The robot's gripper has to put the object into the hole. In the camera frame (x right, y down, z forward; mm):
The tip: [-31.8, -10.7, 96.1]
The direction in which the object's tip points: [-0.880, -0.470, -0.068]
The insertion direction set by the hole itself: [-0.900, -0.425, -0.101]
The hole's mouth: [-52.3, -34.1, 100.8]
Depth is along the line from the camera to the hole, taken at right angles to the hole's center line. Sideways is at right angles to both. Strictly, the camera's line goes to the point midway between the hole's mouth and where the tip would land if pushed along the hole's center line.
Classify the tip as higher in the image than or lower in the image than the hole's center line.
Lower
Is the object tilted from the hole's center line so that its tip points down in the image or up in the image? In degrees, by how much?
2.8° up
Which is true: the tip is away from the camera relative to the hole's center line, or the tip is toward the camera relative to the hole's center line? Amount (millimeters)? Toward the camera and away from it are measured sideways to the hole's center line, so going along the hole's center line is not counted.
7.9 mm toward
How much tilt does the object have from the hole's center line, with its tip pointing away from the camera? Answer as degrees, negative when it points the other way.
+2.0
